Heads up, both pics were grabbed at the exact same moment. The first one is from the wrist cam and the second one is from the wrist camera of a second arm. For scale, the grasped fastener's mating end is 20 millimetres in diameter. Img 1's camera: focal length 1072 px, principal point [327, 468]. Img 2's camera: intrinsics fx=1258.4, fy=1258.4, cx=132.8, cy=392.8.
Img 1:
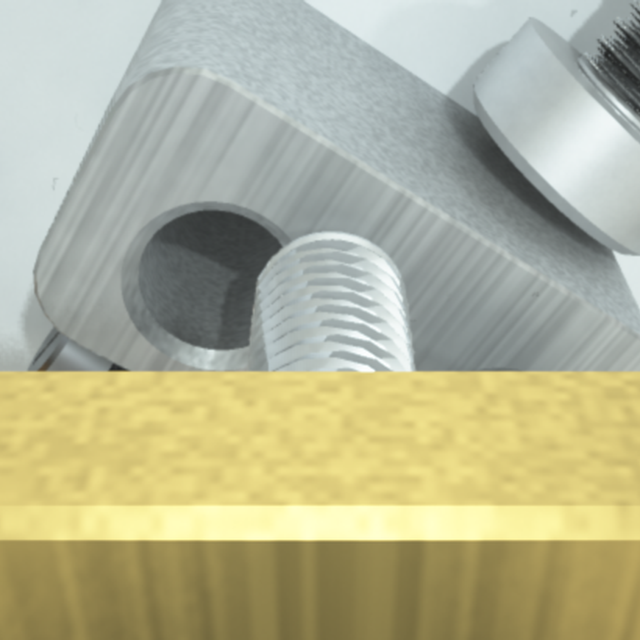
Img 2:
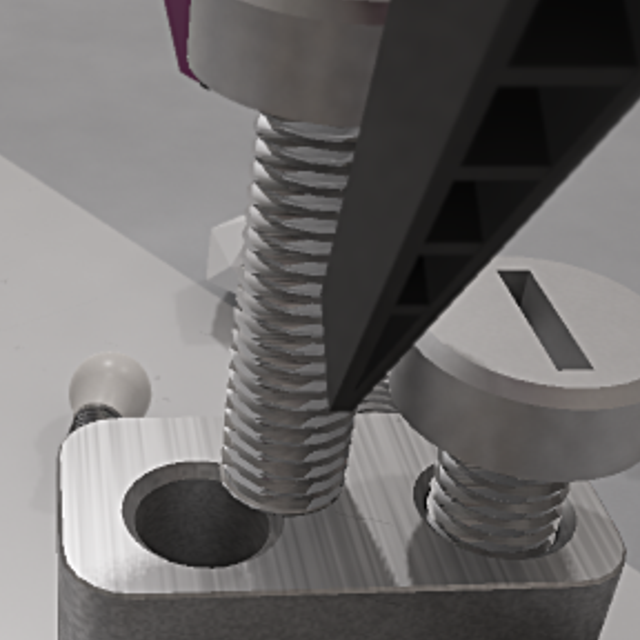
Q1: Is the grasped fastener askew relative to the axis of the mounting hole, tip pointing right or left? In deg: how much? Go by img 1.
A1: 0°

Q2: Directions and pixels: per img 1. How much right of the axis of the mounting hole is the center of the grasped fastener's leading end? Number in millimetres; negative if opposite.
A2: 15

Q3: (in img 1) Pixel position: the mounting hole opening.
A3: [215, 290]

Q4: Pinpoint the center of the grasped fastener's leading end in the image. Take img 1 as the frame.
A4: [330, 297]

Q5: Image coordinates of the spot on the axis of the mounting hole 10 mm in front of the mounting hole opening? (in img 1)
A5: [208, 329]

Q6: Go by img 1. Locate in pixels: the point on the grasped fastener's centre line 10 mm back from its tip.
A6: [331, 337]

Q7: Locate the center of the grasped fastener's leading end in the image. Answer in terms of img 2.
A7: [281, 477]

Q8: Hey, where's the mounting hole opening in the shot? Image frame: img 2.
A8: [202, 511]

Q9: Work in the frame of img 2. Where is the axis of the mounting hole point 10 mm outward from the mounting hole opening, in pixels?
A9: [207, 459]

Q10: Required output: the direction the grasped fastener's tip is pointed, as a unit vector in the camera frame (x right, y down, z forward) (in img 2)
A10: [-0.04, 0.81, 0.59]

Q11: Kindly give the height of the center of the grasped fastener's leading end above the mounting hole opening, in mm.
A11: 0

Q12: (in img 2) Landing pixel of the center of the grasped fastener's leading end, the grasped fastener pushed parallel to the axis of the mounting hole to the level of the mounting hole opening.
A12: [280, 479]

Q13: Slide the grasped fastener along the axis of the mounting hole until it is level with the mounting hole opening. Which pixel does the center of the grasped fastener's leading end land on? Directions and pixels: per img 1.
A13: [330, 296]
